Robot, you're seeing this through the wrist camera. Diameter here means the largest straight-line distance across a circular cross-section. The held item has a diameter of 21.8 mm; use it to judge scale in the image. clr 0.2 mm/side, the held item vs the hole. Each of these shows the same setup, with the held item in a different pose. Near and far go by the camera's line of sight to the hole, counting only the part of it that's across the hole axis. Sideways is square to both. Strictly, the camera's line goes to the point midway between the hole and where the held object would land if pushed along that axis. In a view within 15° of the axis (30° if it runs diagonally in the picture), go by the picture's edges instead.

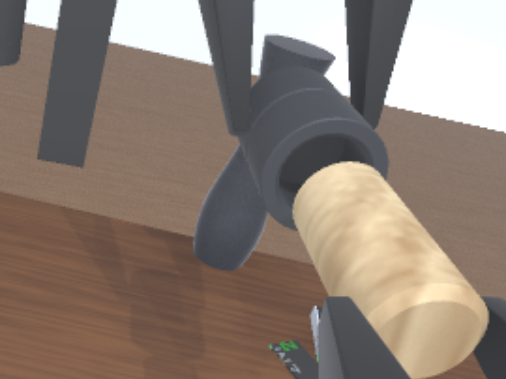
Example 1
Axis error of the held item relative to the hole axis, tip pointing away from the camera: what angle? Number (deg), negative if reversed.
0

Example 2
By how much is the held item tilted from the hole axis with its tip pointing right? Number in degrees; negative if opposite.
0

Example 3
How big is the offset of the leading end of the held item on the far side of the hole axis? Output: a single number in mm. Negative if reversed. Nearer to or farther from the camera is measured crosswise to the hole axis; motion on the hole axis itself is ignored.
0

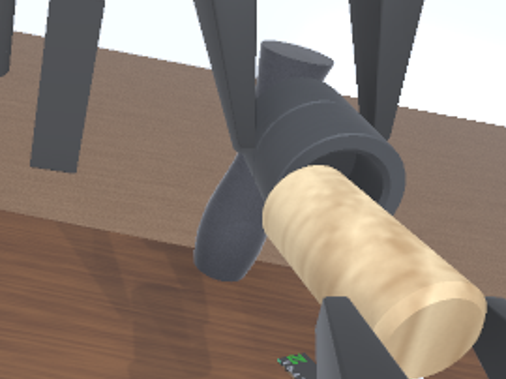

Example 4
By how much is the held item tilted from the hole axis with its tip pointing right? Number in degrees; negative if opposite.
-8
